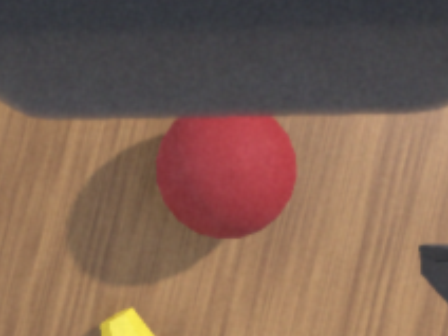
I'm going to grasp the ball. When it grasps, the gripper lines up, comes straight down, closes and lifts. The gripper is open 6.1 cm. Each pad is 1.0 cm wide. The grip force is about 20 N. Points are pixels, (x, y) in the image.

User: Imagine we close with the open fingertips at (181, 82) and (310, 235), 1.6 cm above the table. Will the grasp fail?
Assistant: No
